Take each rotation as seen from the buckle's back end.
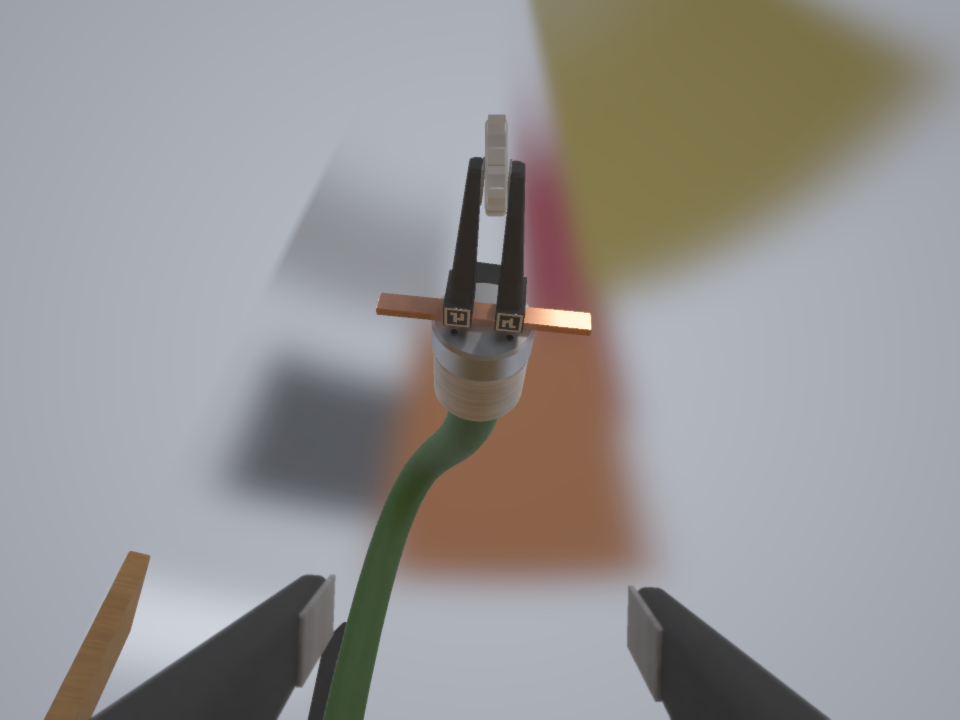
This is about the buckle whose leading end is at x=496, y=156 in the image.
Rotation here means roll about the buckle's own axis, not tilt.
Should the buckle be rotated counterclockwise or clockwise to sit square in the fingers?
Counterclockwise

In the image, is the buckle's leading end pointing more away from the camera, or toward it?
Toward
